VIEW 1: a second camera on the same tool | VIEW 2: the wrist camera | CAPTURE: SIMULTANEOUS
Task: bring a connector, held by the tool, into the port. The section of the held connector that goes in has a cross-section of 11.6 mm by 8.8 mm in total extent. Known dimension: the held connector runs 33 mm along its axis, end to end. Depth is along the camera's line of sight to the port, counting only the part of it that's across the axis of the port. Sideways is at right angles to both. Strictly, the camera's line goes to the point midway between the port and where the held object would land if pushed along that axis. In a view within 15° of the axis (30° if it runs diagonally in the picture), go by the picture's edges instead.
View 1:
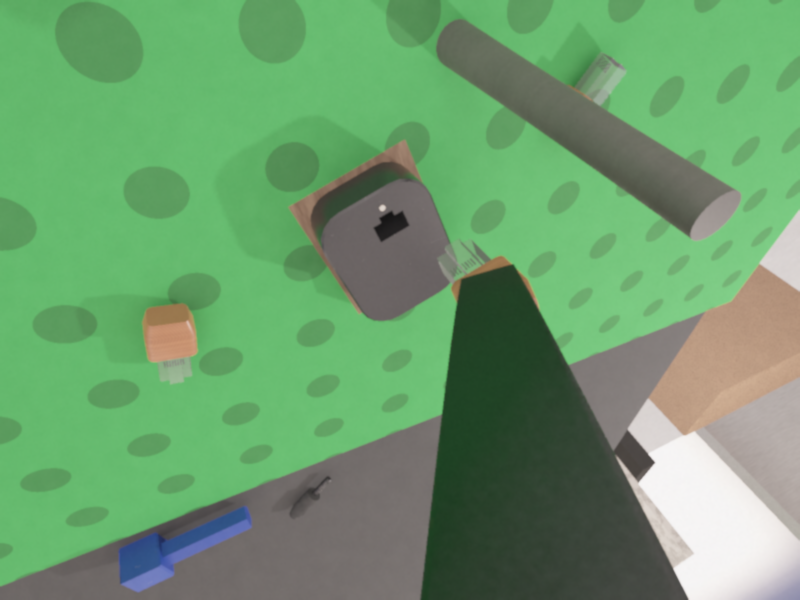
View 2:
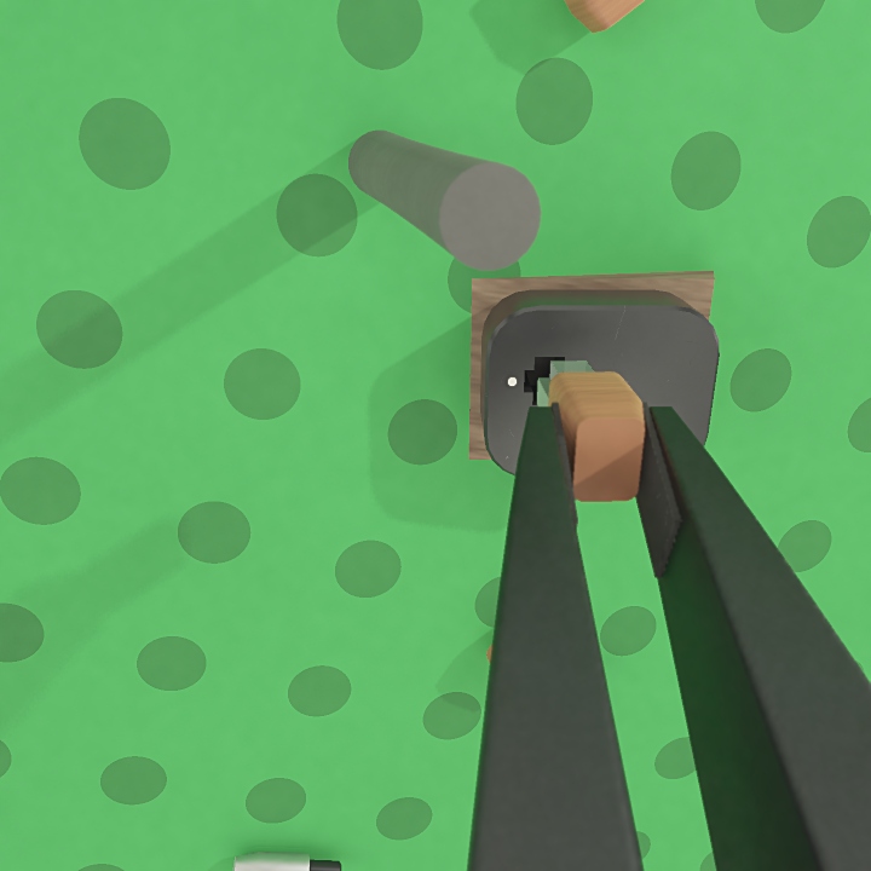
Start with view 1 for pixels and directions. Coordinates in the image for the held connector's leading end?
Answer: (456, 255)
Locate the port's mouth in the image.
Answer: (391, 226)
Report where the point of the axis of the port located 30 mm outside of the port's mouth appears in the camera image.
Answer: (424, 268)
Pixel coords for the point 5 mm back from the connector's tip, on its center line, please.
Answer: (464, 264)
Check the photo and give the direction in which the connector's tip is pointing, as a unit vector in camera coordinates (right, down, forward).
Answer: [-0.36, -0.57, 0.74]
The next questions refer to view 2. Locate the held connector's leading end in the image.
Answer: (566, 390)
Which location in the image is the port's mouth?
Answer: (548, 381)
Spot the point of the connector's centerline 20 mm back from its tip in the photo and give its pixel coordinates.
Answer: (589, 429)
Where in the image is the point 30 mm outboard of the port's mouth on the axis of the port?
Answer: (568, 428)
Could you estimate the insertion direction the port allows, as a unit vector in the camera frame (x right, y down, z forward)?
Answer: [0.00, -0.38, 0.93]
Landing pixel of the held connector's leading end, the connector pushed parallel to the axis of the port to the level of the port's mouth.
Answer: (542, 341)
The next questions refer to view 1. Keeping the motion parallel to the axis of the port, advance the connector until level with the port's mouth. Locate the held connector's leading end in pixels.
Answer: (413, 208)
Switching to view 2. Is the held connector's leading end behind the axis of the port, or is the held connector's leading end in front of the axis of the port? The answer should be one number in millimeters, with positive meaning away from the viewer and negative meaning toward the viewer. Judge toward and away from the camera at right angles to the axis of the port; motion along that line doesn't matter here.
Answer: -9
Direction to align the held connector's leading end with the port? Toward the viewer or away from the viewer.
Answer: away
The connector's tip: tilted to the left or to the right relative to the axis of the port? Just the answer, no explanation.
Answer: left
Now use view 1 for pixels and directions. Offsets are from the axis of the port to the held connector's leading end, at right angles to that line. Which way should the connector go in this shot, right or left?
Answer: It should go left.
